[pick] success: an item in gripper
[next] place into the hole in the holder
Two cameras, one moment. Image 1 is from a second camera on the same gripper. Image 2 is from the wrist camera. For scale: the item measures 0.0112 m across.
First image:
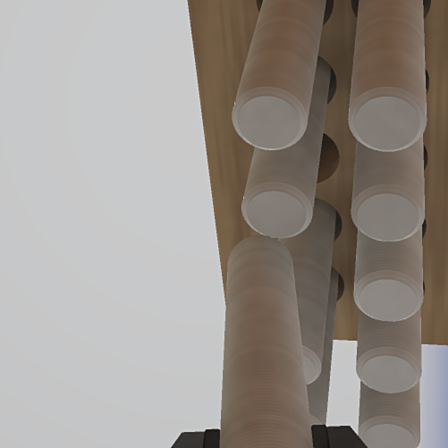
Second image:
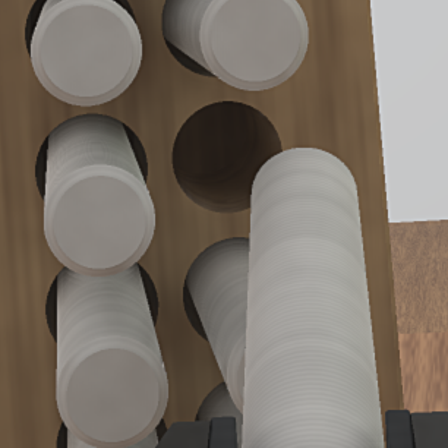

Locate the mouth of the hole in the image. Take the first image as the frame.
(304, 156)
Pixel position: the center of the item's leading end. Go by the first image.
(260, 263)
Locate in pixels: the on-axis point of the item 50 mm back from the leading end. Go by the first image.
(265, 432)
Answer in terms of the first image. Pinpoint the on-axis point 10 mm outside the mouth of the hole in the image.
(299, 186)
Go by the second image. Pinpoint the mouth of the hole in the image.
(227, 157)
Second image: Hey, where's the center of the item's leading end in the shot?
(304, 192)
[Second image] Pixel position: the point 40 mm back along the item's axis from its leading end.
(311, 408)
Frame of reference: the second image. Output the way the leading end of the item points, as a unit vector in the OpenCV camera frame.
[0.03, -0.26, 0.97]
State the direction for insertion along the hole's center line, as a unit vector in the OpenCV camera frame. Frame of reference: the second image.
[-0.11, 0.05, 0.99]
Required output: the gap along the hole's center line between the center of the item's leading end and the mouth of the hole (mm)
32.5 mm
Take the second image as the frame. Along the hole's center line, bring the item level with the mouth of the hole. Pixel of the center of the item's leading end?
(264, 155)
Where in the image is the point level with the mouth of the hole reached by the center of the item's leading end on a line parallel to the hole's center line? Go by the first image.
(280, 155)
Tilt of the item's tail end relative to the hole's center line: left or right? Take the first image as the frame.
right
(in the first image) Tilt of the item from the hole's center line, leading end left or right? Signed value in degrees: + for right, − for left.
-6
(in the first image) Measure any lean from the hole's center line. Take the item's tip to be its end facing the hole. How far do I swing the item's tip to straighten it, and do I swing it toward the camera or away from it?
18°, toward the camera
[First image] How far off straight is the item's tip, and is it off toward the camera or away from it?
18°, away from the camera
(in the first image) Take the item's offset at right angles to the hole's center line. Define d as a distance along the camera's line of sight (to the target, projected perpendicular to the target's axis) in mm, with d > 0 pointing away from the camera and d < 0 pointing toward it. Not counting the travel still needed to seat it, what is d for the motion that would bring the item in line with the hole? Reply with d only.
-0.7
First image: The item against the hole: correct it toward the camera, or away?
toward the camera
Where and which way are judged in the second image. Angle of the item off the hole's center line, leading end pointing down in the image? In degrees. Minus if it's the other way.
-18
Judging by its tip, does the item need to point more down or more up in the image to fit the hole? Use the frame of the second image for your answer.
down
